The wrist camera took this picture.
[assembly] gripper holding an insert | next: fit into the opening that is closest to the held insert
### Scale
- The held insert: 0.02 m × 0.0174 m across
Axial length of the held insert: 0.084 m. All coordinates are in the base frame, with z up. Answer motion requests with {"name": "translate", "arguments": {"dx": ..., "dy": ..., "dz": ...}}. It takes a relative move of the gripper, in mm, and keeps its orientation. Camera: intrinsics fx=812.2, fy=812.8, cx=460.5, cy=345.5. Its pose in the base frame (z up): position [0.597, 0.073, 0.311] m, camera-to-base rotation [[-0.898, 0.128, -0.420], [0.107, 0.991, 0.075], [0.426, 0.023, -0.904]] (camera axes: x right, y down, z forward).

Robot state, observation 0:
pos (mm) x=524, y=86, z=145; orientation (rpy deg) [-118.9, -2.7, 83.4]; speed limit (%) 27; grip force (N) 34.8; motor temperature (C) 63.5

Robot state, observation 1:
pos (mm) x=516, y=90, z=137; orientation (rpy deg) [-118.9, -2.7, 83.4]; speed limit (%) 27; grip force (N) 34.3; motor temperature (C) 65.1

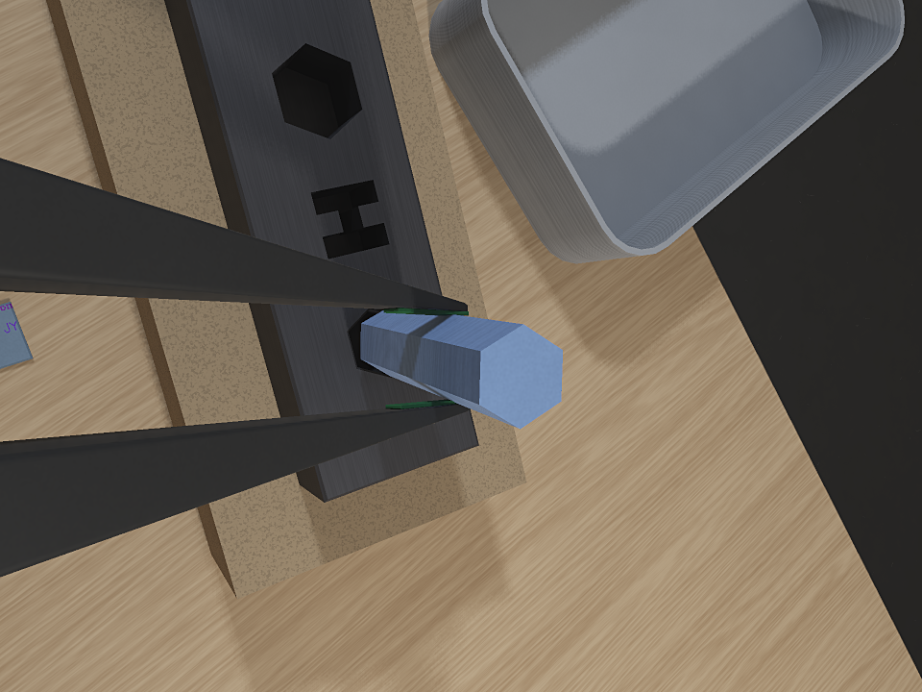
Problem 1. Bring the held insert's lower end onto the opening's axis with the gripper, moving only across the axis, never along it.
{"name": "translate", "arguments": {"dx": 0, "dy": 0, "dz": 0}}
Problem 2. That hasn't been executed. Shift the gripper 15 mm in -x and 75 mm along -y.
{"name": "translate", "arguments": {"dx": -15, "dy": -75, "dz": 0}}
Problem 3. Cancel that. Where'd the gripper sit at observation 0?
x=524, y=86, z=145
